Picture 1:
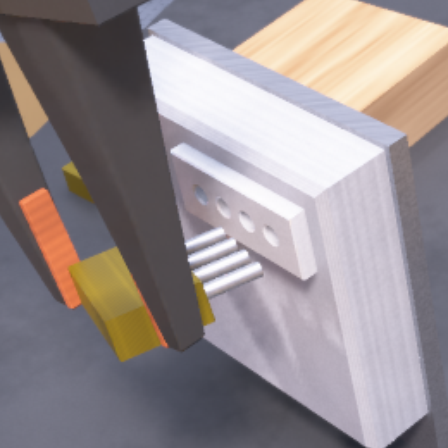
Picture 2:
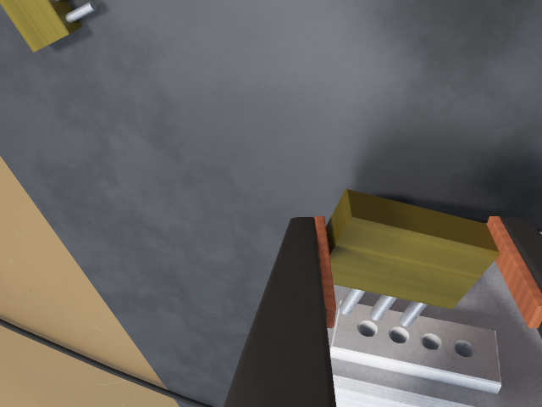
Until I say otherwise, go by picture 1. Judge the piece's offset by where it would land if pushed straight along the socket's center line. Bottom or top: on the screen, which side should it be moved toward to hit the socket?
top

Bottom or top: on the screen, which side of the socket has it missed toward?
bottom

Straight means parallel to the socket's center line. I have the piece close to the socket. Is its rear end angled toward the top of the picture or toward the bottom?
Top

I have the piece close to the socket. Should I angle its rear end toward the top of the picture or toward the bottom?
Bottom

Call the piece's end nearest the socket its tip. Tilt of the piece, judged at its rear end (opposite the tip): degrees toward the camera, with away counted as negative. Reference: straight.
-14°

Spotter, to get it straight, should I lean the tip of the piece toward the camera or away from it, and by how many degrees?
Away from the camera, 14°

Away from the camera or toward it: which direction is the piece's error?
Toward the camera.

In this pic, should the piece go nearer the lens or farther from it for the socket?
Farther
